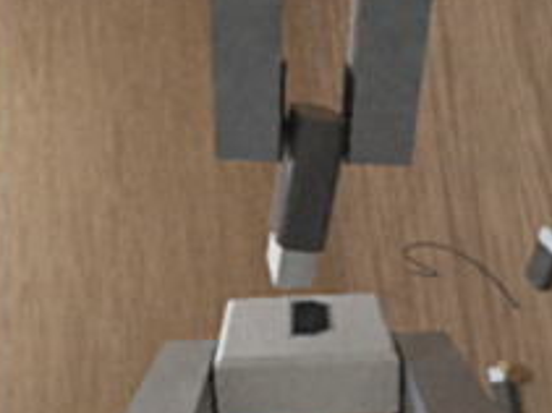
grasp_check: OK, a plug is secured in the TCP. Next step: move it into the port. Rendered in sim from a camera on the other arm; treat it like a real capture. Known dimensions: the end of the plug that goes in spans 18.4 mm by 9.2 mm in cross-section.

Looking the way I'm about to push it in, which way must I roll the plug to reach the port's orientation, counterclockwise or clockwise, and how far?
Clockwise, 7°.
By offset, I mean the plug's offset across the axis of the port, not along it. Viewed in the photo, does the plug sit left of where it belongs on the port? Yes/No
Yes
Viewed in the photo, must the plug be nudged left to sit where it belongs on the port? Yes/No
No
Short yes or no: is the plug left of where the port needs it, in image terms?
Yes
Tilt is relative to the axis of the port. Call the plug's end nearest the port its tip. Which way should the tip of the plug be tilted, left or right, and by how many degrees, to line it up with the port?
Right, 12 degrees
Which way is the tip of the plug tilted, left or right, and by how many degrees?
Left, 12 degrees
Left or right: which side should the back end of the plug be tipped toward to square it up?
Left
